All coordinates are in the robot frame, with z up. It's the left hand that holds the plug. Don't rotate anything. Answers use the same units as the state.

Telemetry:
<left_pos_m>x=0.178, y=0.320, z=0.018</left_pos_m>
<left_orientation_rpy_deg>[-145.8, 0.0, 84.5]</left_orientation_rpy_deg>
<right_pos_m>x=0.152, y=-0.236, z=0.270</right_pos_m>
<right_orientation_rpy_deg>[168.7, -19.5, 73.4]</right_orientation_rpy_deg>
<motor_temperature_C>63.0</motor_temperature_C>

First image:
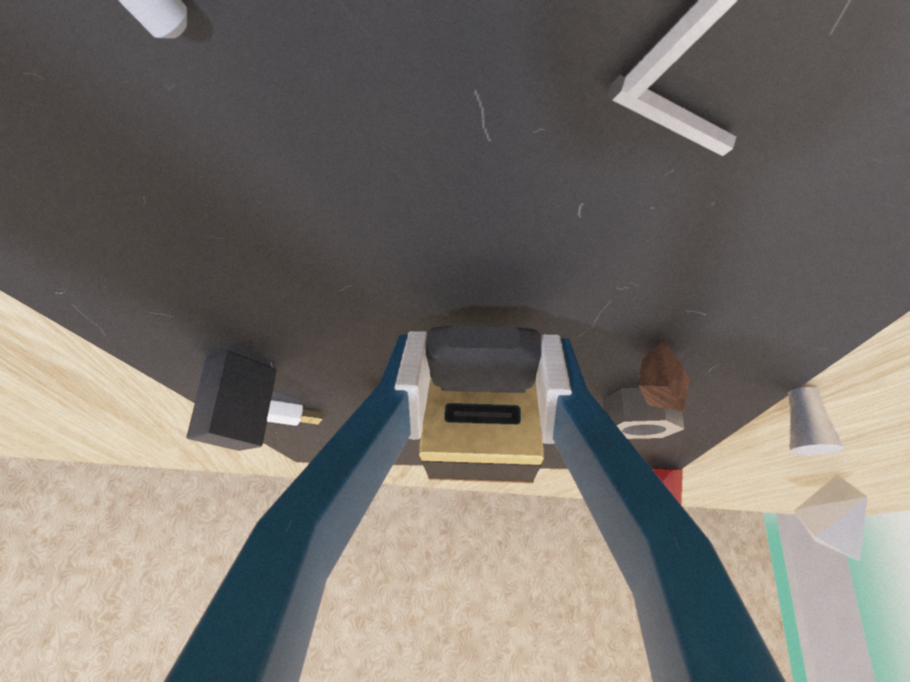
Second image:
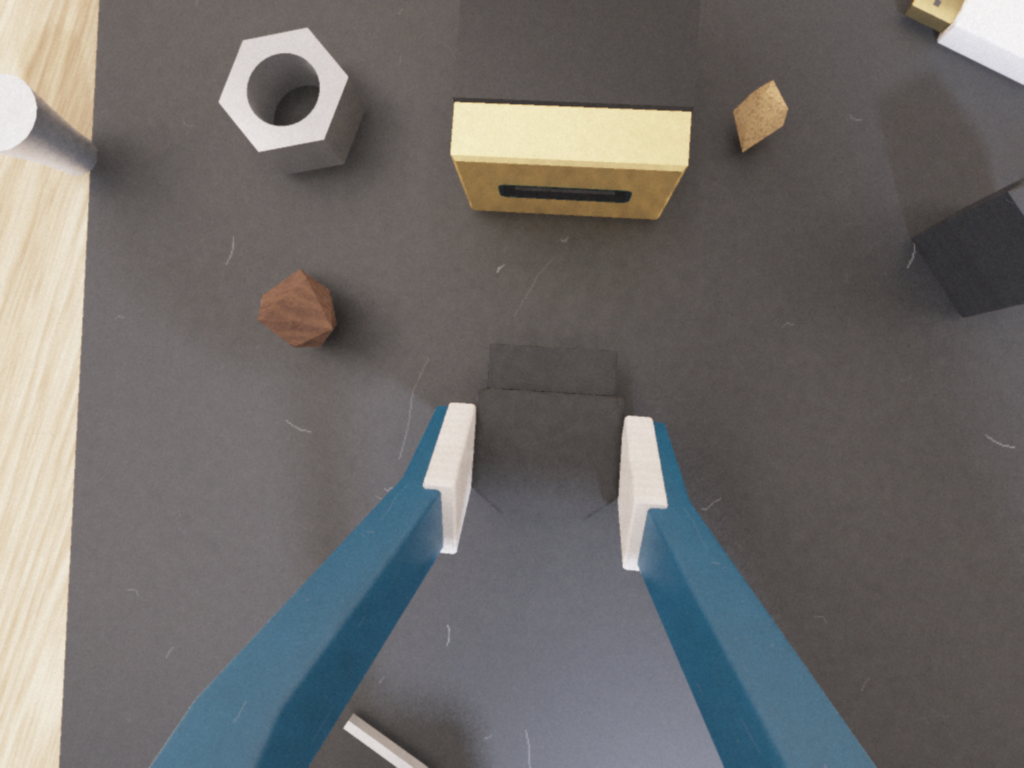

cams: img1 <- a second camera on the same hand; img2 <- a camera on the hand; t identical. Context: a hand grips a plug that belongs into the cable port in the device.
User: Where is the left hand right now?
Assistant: x=0.178, y=0.320, z=0.018
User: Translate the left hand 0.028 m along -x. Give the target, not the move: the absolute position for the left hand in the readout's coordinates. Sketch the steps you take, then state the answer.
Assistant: Now at x=0.178, y=0.320, z=0.018
Move by x=-0.028, y=0.000, z=0.000
x: 0.178 - 0.028 = 0.150
y: 0.320 + 0.000 = 0.320
z: 0.018 + 0.000 = 0.018
So: x=0.150, y=0.320, z=0.018
